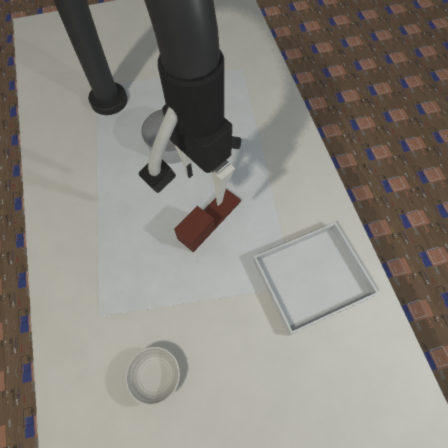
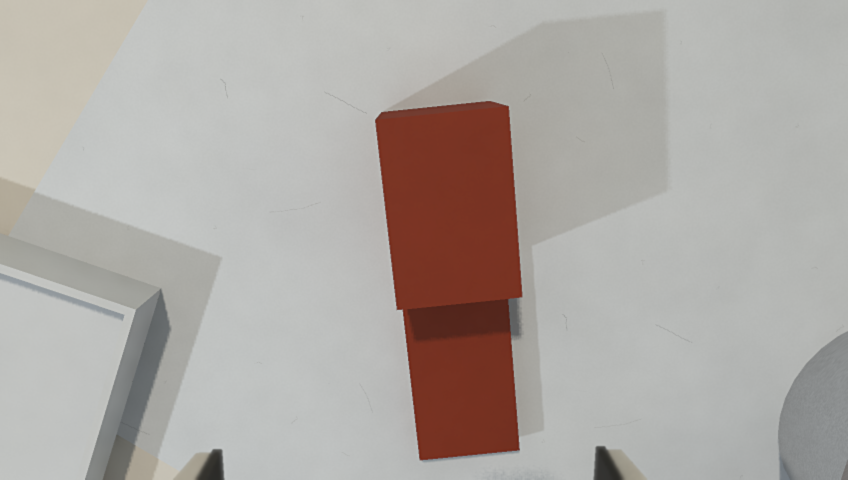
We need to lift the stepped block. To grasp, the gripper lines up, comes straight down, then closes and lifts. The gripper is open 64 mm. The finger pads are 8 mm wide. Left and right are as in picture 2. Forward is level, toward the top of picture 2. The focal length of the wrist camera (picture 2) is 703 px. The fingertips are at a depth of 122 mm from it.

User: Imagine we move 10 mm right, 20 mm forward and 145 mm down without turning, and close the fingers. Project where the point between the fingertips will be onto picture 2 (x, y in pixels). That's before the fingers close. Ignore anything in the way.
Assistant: (436, 206)

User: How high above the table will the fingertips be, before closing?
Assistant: 33 mm

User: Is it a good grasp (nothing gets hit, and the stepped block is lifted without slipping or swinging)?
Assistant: Yes

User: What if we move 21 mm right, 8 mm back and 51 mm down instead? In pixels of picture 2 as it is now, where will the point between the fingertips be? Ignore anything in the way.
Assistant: (493, 384)
